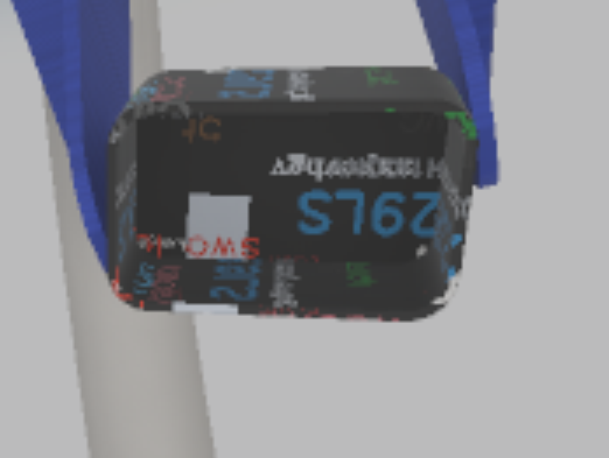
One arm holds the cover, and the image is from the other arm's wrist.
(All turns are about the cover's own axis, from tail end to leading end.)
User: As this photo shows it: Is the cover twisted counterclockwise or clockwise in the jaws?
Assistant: Clockwise

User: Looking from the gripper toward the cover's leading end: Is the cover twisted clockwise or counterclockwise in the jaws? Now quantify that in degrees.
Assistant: 16° counterclockwise

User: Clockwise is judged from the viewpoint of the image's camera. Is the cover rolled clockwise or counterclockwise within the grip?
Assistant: Clockwise
